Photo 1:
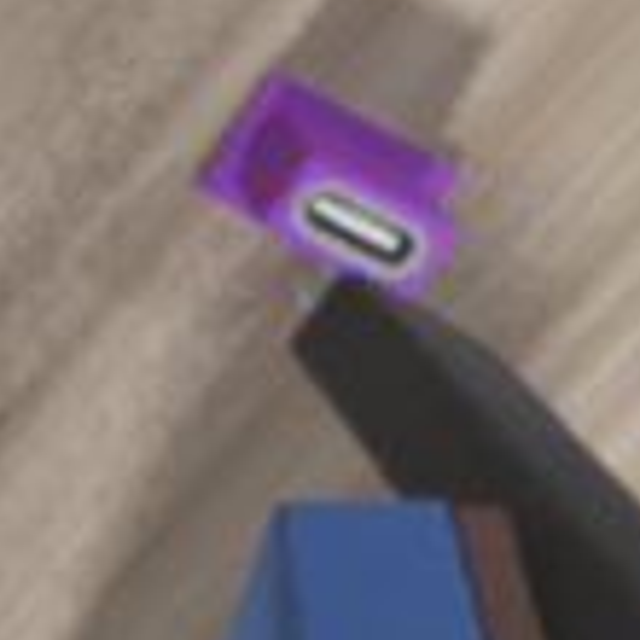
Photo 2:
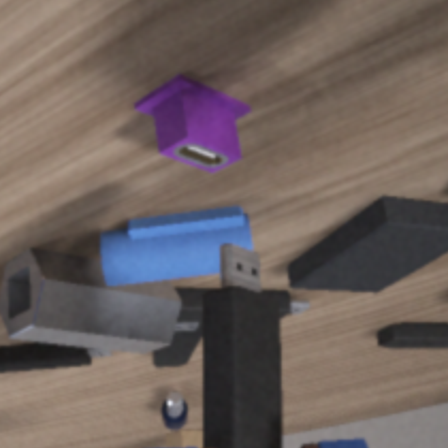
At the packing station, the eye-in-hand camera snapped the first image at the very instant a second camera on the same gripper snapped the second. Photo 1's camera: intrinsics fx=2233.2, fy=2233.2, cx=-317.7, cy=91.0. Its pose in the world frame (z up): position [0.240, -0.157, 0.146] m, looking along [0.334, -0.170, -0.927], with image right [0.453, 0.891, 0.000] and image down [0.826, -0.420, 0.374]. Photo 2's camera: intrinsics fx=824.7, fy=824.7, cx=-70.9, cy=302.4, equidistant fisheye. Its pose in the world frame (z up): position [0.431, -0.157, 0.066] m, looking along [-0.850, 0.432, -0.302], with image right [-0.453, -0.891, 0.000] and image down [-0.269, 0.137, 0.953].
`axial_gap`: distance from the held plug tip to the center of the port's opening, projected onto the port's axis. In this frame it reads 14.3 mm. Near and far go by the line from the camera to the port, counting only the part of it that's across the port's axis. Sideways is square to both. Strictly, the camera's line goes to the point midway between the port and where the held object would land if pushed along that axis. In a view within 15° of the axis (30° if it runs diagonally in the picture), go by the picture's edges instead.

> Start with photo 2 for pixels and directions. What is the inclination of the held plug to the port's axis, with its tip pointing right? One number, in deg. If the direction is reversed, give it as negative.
5
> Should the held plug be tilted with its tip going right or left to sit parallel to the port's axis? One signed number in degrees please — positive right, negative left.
-5
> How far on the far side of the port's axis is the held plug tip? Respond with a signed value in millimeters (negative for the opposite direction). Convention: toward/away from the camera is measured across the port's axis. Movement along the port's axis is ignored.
3.6
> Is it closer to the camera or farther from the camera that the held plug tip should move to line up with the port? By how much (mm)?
3.6 mm closer
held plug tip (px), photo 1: (349, 301)
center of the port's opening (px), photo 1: (359, 229)
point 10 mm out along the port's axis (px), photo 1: (403, 297)
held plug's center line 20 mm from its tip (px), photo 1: (478, 452)
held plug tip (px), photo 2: (239, 249)
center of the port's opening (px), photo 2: (201, 155)
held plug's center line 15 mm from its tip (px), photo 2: (242, 349)
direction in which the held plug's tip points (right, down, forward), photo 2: [0.06, -0.97, 0.24]
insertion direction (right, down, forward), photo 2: [0.00, -0.95, 0.30]
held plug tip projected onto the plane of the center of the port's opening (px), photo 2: (226, 162)
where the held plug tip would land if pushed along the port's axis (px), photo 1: (291, 204)
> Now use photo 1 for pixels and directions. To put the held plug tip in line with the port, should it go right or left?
right
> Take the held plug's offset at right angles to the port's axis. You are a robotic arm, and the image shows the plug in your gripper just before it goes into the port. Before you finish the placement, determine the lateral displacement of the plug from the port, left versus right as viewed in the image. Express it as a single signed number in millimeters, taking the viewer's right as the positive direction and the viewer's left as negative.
-4.8 mm
